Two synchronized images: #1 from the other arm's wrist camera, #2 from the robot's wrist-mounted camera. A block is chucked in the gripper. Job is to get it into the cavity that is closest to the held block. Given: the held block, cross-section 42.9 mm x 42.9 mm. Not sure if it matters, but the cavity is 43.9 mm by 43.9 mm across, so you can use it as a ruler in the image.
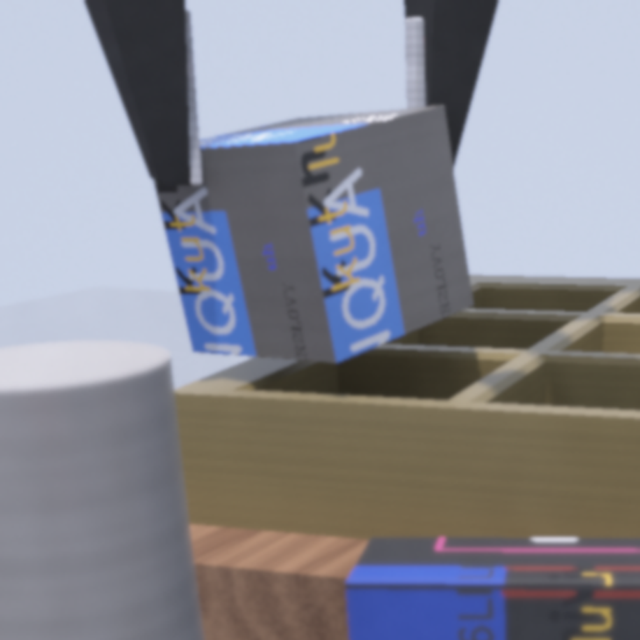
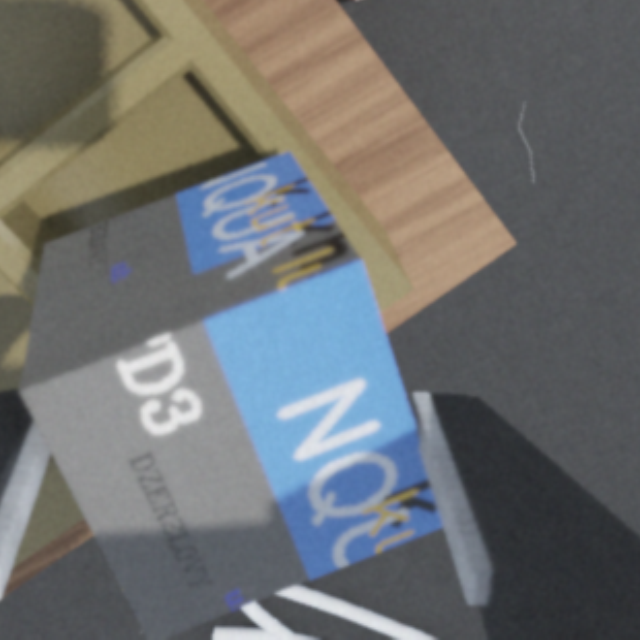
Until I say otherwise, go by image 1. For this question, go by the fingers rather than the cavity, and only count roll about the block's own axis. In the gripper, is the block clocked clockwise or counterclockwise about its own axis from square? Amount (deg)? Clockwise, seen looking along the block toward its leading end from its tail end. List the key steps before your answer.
Across its leading end, its midline runs from [261, 357] to [400, 303]
Square in the fingers, that would run from [242, 354] to [420, 305]
So it's rolled about 20° counterclockwise
So: counterclockwise, 20°
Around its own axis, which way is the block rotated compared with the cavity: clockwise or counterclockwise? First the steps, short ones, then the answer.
Across its leading end, its midline runs from [261, 357] to [400, 303]
Matched to the cavity, that would run from [289, 357] to [374, 304]
So it's rolled about 19° clockwise
So: clockwise
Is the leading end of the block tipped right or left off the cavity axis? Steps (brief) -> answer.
Leading end at [334, 329]
30 mm back along its center line: [307, 187]
If it were straight, that would be at [324, 185]
The difference has a component of 17.2 px left
At about 4.89 px/mm, that's 17.2 / 4.89 = 3.5 mm
Its tail end leans asin(3.5 / 30) = 7° that way, so its leading end points right
So: right
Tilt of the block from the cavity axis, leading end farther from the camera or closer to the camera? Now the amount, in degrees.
farther, 3°
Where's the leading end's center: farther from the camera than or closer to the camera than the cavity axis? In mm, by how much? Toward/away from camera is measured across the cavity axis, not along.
farther, 4.4 mm
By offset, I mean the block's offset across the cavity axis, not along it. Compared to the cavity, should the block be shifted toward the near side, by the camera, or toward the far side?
Toward the near side, 4.4 mm.
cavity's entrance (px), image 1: [384, 370]
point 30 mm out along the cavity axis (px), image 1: [376, 228]
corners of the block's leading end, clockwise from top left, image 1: [192, 352], [333, 301], [474, 305], [336, 363]
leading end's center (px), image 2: [211, 304]
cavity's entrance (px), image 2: [172, 239]
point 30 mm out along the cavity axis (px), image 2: [161, 322]
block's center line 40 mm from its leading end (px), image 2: [247, 454]
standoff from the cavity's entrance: 8.7 mm
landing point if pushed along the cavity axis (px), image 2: [211, 281]
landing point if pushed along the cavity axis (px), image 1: [337, 368]
